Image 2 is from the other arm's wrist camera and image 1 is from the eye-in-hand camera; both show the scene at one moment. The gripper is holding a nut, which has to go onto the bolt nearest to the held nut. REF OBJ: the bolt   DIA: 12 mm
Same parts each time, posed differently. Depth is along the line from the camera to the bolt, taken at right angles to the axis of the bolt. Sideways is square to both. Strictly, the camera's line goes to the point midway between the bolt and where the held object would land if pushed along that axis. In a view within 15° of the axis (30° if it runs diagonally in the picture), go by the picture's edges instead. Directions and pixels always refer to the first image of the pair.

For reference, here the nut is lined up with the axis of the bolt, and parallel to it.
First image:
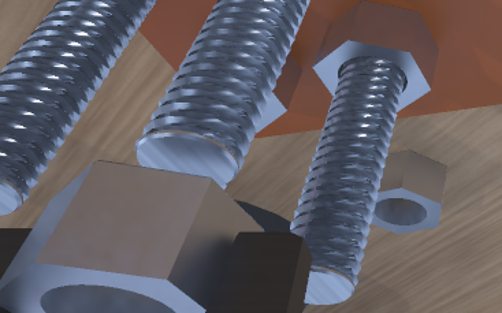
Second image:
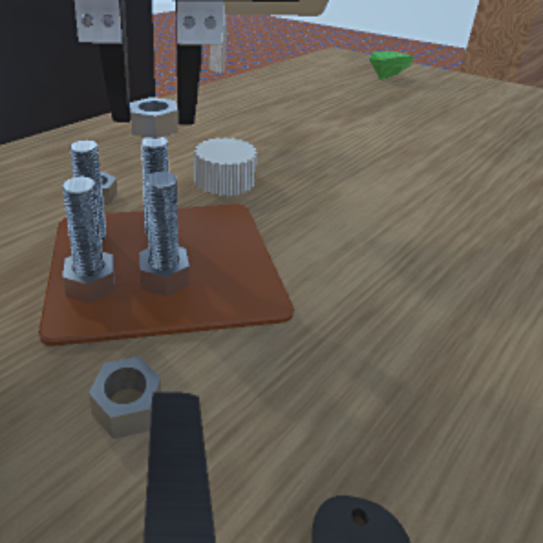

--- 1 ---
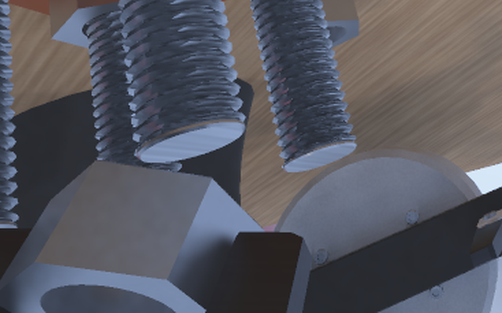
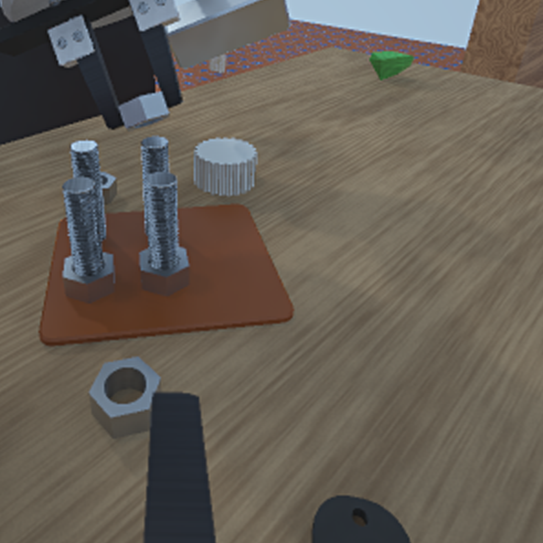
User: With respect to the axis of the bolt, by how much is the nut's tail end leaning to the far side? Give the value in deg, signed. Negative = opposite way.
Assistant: -17

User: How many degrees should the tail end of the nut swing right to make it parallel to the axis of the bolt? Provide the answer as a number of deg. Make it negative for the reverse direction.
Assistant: 29
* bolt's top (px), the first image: [193, 144]

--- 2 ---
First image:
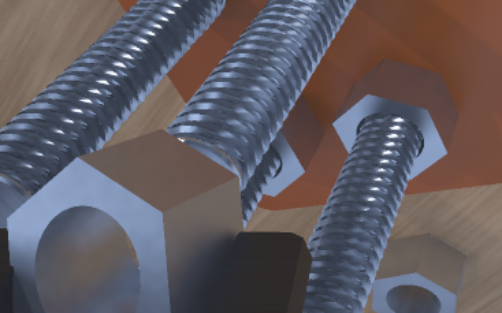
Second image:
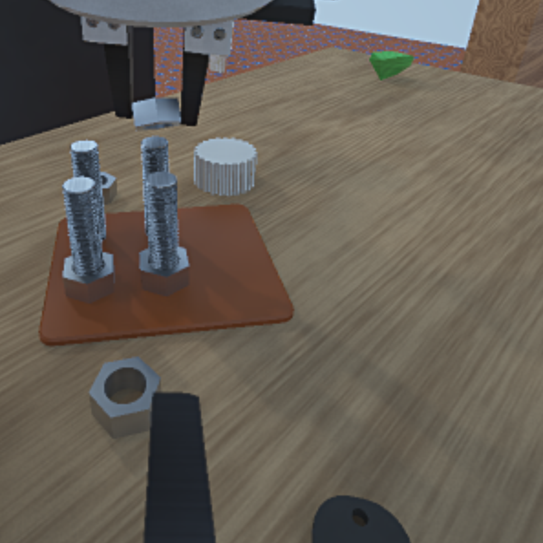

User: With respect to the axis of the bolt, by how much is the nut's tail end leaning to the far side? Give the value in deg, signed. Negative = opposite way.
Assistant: -18

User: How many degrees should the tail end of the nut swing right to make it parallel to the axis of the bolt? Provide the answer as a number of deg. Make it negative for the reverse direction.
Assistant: 26
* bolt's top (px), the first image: [193, 176]

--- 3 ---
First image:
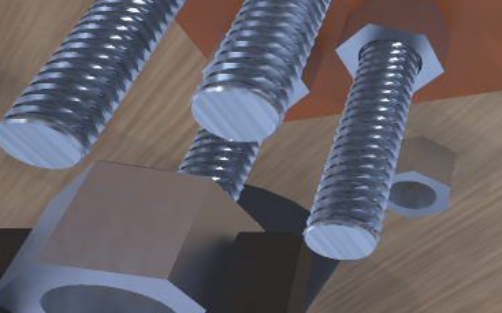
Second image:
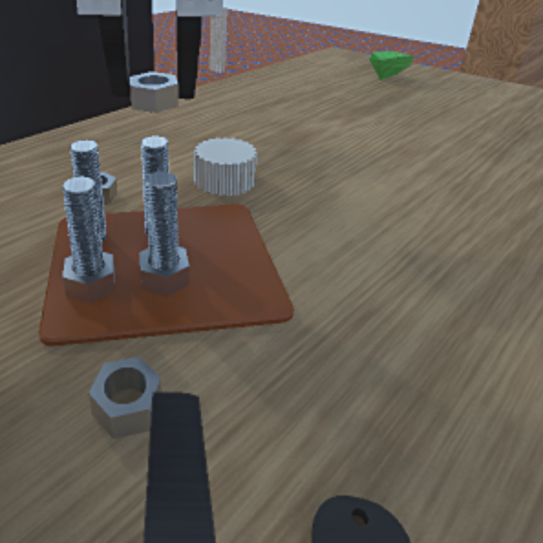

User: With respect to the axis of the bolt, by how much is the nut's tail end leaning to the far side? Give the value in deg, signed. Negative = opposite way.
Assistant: 1

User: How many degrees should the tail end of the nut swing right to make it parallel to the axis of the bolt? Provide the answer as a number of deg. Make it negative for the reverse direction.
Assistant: -1
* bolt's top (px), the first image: [234, 117]

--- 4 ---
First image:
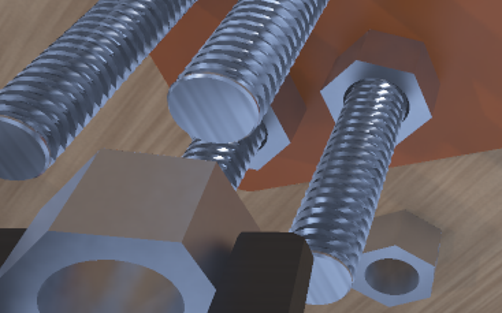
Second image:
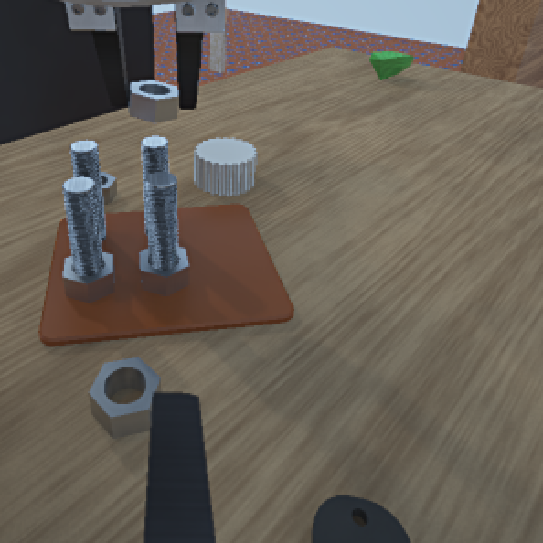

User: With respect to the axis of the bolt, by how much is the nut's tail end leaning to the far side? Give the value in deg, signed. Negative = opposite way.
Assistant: -4

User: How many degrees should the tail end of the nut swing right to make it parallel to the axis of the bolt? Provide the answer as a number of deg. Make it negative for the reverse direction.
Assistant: -6
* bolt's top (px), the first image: [212, 111]
